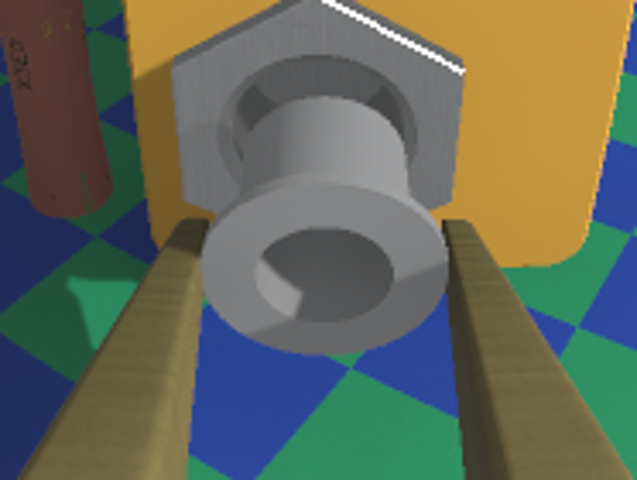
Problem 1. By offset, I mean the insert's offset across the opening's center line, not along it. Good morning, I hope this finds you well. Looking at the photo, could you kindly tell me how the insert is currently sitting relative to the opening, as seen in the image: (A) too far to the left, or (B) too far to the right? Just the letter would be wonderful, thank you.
B
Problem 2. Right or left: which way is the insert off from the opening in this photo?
It's off to the right.
